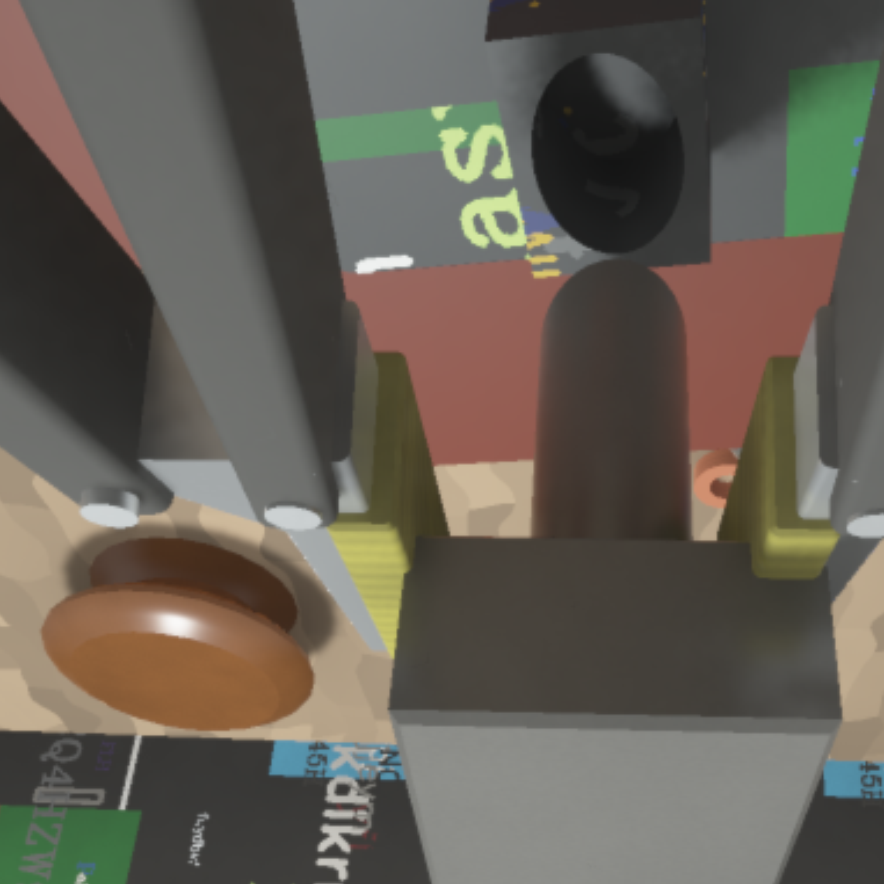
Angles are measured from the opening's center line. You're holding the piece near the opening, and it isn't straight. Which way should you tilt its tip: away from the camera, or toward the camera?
toward
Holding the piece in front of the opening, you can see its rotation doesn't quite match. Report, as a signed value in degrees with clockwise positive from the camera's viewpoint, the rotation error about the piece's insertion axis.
+8 degrees
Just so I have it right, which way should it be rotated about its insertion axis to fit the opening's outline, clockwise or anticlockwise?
Anticlockwise
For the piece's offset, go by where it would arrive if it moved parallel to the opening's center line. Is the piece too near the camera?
No
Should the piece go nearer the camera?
Yes
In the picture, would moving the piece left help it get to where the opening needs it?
Yes
